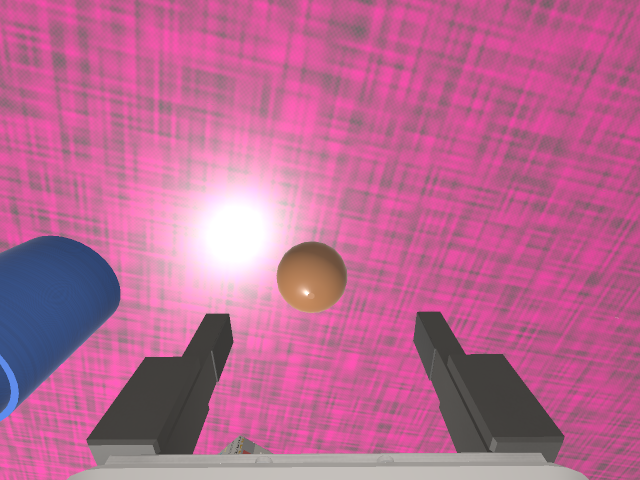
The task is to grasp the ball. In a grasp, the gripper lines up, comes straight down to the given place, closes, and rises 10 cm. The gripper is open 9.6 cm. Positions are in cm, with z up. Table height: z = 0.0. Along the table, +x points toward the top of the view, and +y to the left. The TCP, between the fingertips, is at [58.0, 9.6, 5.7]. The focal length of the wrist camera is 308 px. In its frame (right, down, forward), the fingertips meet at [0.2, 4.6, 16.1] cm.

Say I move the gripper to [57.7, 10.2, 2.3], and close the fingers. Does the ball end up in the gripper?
Yes
